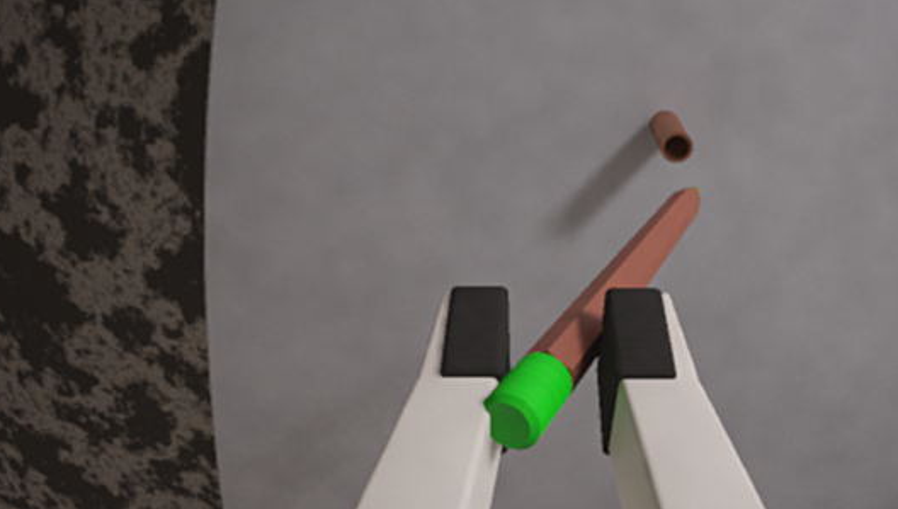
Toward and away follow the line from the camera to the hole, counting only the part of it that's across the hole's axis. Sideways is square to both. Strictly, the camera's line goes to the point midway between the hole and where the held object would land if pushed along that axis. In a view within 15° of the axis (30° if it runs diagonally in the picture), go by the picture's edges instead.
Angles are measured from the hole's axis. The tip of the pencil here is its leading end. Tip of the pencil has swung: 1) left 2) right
2

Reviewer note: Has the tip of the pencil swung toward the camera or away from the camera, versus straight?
The tip has swung 20° away from the camera.

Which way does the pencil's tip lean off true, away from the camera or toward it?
Away

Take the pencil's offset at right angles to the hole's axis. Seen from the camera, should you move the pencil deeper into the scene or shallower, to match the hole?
Deeper

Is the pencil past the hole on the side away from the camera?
No

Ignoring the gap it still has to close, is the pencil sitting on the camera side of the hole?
Yes
